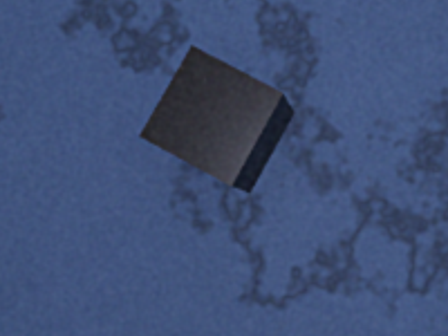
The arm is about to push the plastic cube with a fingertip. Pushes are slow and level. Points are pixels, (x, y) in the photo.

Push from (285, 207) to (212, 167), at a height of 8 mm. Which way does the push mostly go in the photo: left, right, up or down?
left

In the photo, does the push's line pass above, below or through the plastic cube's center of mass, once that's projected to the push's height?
Below it

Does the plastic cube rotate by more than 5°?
Yes
